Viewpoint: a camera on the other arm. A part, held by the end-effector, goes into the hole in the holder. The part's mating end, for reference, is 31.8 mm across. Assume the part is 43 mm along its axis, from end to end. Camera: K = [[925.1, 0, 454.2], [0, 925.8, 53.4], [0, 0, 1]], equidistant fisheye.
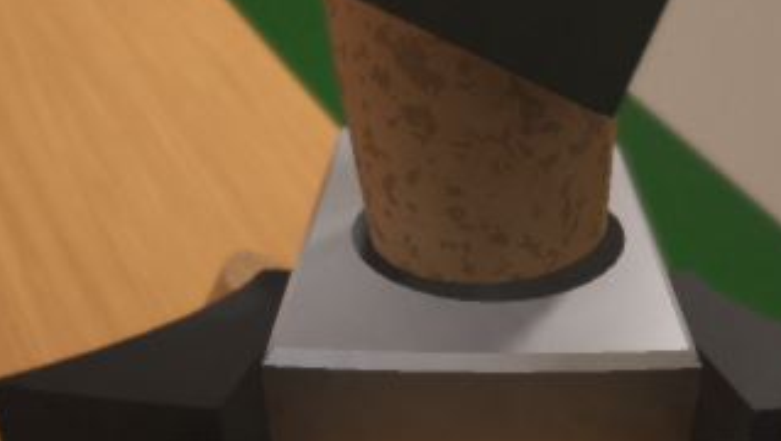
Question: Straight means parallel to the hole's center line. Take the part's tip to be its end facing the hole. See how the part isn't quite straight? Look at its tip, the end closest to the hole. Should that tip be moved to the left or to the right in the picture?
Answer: Left
